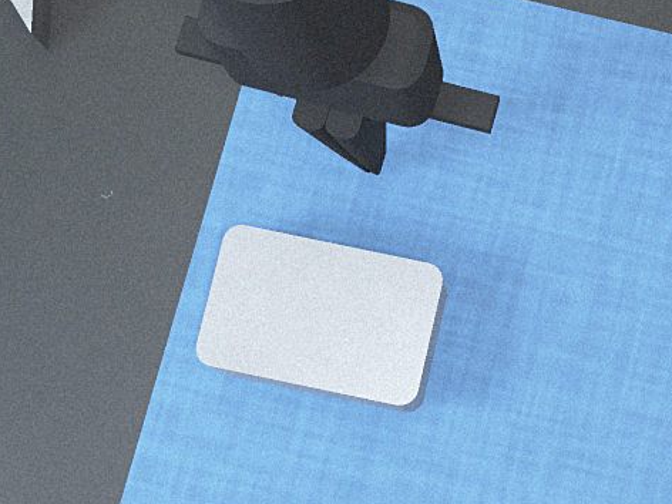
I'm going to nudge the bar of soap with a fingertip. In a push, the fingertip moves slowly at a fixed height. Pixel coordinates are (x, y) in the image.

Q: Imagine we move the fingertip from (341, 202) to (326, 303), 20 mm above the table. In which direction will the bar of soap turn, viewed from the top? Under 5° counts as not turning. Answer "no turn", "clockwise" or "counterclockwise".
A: no turn
